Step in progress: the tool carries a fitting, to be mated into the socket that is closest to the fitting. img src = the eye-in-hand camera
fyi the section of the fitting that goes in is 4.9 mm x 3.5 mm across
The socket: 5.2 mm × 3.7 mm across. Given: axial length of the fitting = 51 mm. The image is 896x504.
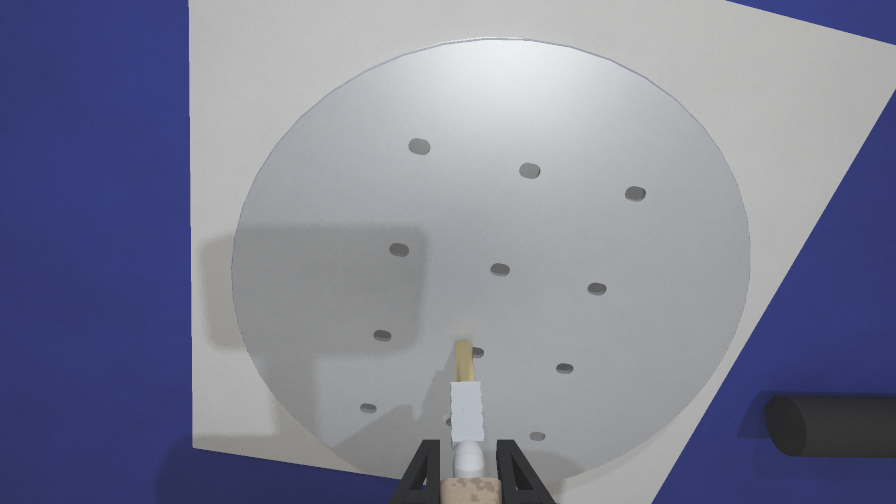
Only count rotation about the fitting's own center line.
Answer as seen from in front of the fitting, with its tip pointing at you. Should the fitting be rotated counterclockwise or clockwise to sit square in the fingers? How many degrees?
0°
